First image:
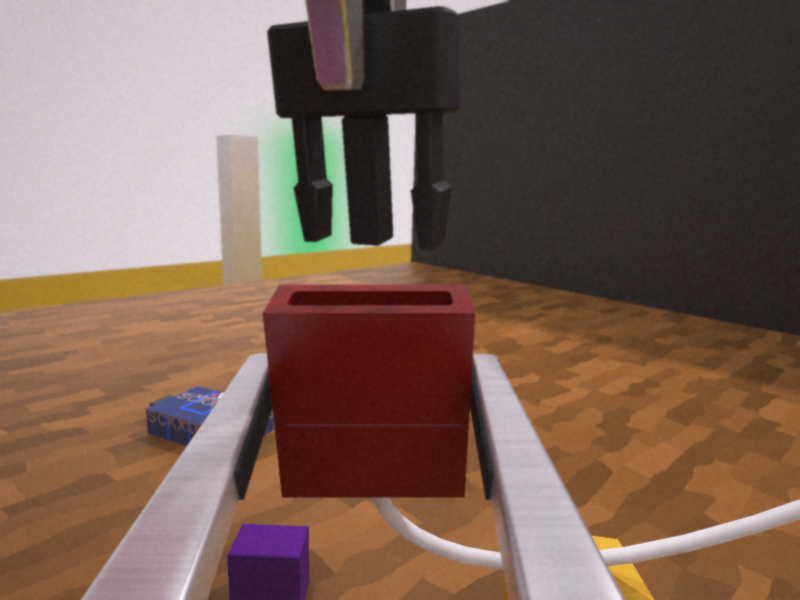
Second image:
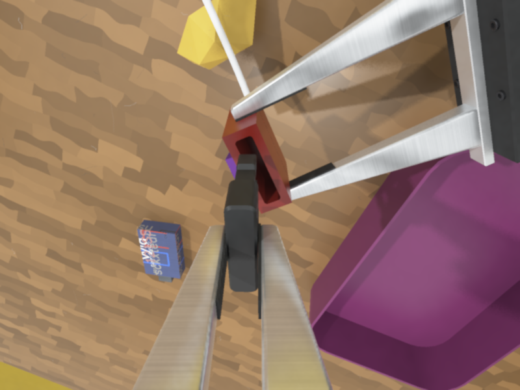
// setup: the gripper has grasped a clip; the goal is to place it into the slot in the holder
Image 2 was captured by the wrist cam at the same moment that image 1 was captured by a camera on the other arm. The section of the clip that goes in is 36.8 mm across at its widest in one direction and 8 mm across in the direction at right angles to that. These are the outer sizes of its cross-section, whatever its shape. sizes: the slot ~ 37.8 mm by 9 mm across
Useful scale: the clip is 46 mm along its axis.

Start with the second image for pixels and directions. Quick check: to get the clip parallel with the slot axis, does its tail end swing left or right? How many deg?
Right, 1 deg

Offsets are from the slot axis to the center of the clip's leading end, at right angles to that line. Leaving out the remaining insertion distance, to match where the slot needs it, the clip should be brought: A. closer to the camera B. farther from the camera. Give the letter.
A

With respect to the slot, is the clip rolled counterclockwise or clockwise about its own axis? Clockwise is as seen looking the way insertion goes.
Clockwise

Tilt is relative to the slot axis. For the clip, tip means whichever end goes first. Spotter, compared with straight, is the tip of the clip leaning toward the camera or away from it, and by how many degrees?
Toward the camera, 3°

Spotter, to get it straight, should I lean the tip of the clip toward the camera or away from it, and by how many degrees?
Away from the camera, 3°

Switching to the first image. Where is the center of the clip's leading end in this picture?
(372, 241)

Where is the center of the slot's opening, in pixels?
(370, 297)

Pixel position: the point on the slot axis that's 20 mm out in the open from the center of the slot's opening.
(369, 213)

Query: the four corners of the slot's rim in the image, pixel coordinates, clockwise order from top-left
(293, 290), (450, 290), (453, 305), (286, 305)

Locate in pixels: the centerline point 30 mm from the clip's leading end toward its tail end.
(364, 104)

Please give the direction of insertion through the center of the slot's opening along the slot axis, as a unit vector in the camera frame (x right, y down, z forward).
[0.00, 0.93, 0.38]

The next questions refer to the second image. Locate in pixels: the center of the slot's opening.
(258, 171)

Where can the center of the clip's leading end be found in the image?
(248, 186)

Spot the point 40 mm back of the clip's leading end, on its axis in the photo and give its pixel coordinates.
(243, 242)

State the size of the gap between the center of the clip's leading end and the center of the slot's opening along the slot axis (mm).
12.2 mm

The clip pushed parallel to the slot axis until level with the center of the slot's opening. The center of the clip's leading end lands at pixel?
(249, 174)

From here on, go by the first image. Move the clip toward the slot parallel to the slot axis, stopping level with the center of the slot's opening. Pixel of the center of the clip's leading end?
(373, 290)

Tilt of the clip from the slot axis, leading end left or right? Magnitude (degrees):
Right, 2 deg

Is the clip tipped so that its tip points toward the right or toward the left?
Its tip points toward the right.
